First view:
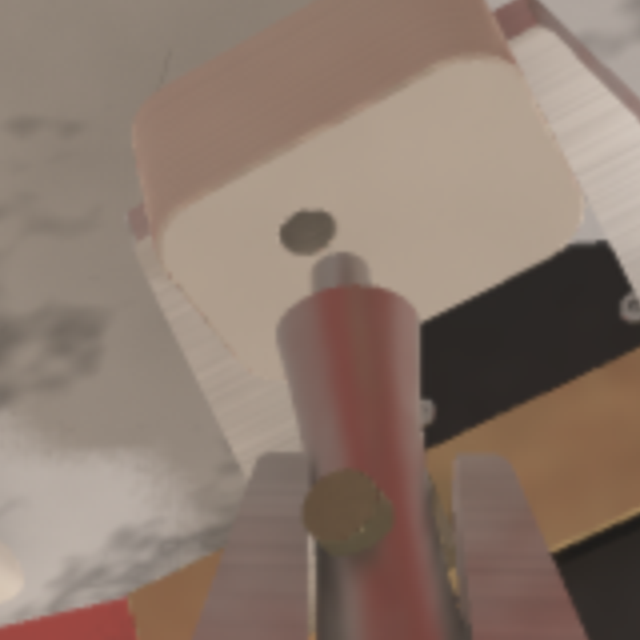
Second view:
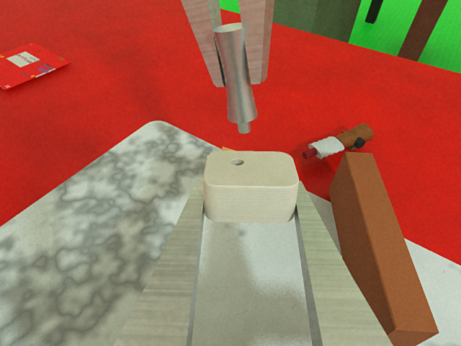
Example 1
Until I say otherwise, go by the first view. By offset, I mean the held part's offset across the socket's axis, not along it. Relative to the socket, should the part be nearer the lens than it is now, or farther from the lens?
Farther

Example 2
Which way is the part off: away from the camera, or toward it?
toward

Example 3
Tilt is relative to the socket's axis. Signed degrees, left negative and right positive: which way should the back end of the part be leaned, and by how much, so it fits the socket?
+8°

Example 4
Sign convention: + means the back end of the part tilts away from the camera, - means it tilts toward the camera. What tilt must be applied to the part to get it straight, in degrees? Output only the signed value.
-6

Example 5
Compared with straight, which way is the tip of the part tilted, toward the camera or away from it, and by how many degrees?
Toward the camera, 6°

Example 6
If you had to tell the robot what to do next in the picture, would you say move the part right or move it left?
I'd say move it left.
